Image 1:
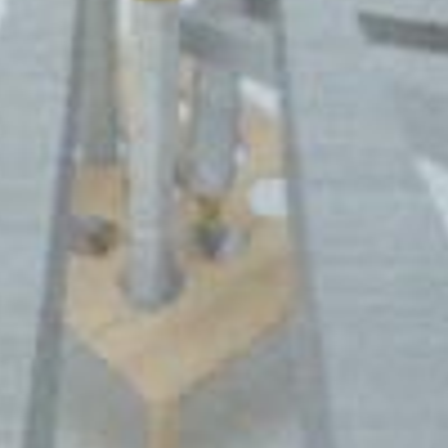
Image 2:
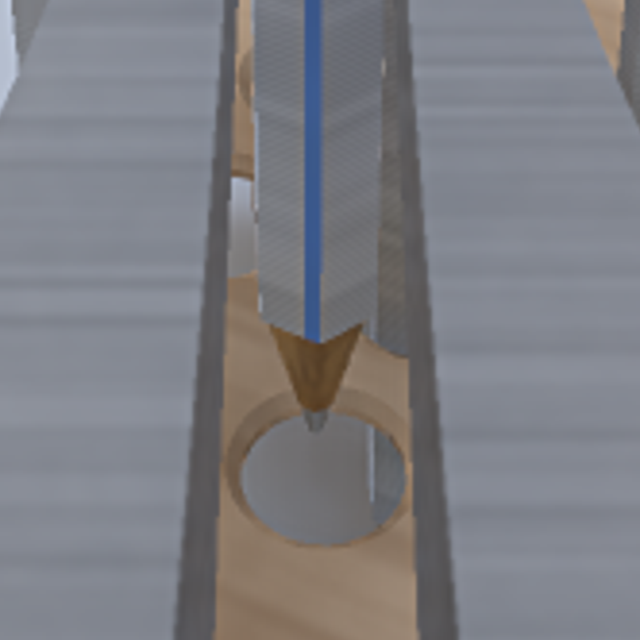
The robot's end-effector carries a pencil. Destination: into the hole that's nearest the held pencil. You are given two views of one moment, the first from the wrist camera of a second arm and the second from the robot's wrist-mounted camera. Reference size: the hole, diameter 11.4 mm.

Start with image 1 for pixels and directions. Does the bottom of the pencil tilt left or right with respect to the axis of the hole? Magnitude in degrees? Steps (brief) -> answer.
Bottom at (209, 229)
50 mm back along its center line: (218, 38)
If it were straight, that would be at (219, 38)
The difference has a component of 0.6 px left
At about 5.71 px/mm, that's 0.6 / 5.71 = 0.1 mm
Its rear end leans asin(0.1 / 50) = 0° that way
Answer: 0 degrees
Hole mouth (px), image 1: (214, 237)
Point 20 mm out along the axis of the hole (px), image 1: (218, 166)
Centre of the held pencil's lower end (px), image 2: (316, 429)
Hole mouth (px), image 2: (323, 463)
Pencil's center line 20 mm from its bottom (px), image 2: (316, 220)
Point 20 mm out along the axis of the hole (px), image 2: (324, 259)
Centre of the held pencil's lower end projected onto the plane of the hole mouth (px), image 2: (316, 451)
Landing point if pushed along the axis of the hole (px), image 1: (208, 237)
